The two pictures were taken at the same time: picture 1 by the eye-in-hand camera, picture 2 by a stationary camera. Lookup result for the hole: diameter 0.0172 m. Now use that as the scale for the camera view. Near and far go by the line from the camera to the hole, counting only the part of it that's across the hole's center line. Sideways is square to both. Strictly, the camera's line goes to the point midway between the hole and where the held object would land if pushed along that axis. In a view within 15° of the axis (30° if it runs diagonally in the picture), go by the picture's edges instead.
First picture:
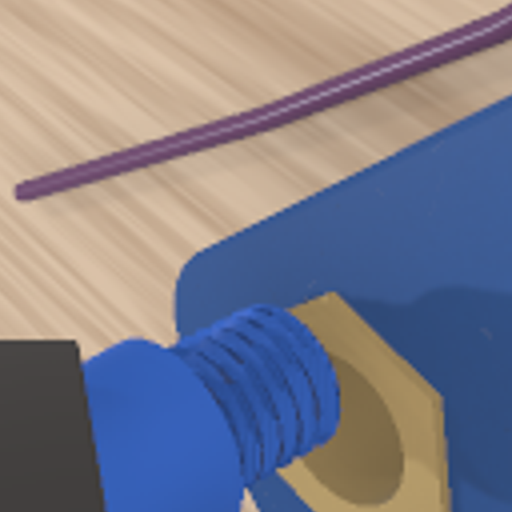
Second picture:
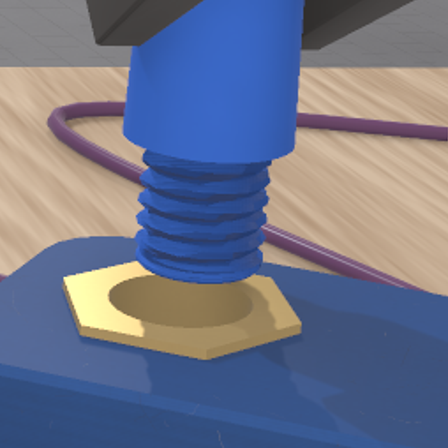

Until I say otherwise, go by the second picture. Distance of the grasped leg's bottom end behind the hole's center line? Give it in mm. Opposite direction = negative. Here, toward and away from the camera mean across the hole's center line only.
7
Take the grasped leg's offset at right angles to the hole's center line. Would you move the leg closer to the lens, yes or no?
Yes
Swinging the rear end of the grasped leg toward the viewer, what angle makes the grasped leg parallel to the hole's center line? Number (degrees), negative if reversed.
0.0
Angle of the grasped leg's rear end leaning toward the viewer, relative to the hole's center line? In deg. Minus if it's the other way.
0.0
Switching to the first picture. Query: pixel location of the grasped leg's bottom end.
(288, 373)
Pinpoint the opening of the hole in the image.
(338, 428)
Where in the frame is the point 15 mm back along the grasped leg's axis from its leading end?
(177, 433)
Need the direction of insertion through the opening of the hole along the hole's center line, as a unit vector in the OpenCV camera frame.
[0.79, -0.33, 0.53]
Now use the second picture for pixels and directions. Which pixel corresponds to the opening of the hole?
(180, 300)
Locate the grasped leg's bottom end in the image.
(197, 262)
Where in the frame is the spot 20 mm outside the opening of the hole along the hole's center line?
(195, 139)
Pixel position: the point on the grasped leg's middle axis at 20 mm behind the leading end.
(212, 105)
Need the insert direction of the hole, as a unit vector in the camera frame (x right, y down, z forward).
[-0.11, 0.95, 0.29]
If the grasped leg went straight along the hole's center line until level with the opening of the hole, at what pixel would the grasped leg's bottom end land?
(196, 280)
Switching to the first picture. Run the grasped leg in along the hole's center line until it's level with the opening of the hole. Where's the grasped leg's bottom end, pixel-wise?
(304, 364)
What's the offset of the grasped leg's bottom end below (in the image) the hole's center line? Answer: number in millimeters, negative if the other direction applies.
-7
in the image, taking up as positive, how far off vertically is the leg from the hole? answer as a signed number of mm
+7 mm
